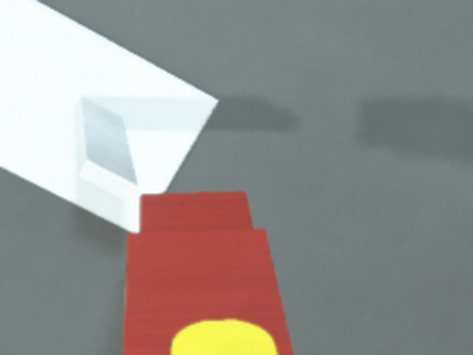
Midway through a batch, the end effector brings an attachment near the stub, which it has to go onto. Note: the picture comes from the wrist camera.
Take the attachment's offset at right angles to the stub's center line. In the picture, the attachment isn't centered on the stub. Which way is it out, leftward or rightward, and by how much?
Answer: Rightward, 14 mm
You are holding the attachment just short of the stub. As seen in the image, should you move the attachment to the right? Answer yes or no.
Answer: No
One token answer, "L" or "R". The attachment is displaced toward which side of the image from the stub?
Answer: R
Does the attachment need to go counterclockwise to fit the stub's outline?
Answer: No
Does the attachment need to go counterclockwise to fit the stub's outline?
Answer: No
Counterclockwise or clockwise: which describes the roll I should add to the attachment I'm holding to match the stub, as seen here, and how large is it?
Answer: Clockwise, 31°.
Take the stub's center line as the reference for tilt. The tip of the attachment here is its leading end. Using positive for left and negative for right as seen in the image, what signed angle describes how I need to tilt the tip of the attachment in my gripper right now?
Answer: 6°
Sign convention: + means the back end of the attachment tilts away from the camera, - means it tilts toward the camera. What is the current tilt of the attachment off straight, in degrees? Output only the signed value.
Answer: +4
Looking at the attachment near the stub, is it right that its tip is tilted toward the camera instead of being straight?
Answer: Yes
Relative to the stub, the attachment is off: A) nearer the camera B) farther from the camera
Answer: B
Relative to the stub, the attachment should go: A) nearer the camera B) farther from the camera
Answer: A
